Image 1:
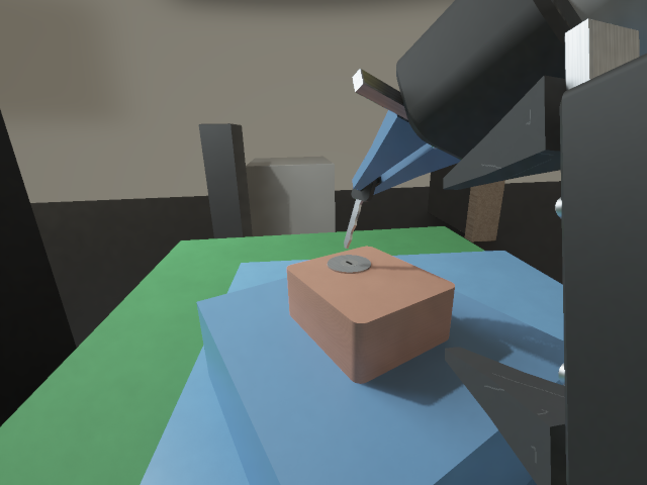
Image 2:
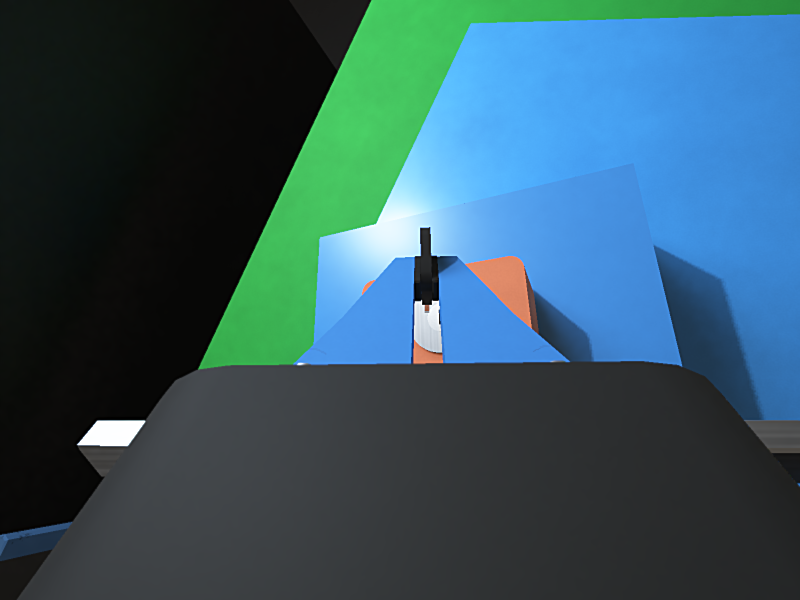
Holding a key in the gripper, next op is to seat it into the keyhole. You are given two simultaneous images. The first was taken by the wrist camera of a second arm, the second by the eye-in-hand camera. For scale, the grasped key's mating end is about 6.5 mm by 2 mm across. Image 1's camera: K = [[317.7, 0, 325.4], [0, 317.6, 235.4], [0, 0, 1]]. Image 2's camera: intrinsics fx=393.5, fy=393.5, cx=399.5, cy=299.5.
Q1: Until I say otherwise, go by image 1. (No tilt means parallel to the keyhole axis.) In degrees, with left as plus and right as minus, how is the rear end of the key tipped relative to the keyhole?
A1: -16°
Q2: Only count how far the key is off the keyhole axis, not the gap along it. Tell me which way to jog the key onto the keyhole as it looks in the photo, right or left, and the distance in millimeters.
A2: Right, 2 millimeters
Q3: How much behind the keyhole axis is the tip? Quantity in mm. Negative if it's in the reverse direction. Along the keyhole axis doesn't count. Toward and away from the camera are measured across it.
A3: -1
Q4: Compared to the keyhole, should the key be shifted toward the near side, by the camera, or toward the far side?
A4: Toward the far side, 1 mm.
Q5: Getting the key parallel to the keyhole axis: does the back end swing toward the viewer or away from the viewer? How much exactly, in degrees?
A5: 12° toward
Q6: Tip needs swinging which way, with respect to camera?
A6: Away from the camera.
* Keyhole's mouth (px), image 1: (349, 262)
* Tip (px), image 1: (346, 248)
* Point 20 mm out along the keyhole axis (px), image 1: (349, 235)
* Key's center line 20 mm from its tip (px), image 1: (354, 220)
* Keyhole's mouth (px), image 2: (441, 316)
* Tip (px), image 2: (427, 310)
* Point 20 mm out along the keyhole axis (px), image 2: (425, 303)
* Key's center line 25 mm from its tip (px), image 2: (426, 289)
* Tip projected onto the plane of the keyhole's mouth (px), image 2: (436, 317)
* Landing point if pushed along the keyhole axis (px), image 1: (346, 263)
